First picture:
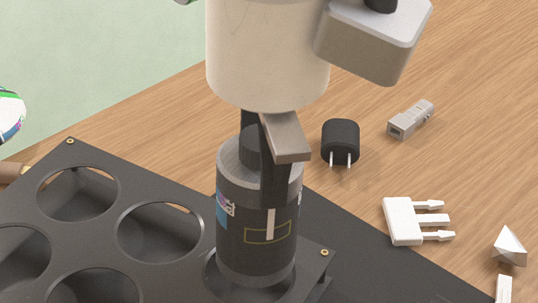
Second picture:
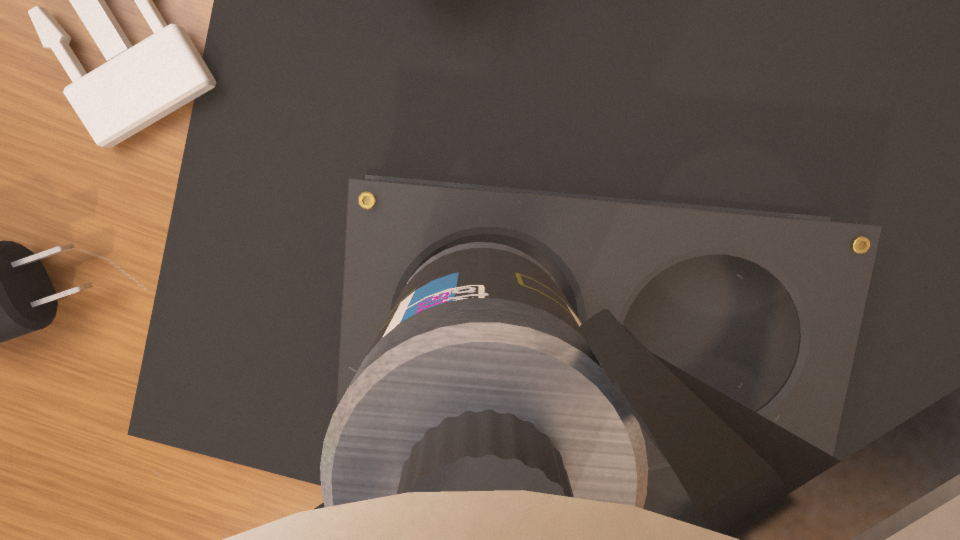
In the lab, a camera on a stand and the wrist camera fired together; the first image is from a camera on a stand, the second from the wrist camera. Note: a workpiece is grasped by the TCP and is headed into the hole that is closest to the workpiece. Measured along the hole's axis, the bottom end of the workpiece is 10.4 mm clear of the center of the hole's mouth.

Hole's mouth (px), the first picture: (248, 271)
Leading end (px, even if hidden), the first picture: (255, 259)
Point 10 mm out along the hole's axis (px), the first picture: (249, 260)
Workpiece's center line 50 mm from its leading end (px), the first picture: (258, 195)
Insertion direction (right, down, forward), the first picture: [-0.05, 0.76, 0.65]
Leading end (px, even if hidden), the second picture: (481, 326)
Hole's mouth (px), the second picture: (488, 324)
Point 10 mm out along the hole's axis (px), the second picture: (488, 335)
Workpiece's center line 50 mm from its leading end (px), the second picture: (482, 404)
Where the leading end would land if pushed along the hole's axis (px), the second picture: (481, 315)
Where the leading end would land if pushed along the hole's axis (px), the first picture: (254, 271)

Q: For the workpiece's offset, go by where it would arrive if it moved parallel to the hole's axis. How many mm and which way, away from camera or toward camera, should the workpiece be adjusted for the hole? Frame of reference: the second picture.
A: 3 mm away from the camera.

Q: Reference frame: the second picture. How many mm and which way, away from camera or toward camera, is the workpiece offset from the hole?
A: 3 mm toward the camera.

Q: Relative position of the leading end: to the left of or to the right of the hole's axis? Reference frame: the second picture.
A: Left

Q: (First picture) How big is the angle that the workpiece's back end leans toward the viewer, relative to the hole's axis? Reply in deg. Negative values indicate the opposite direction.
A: 0.0
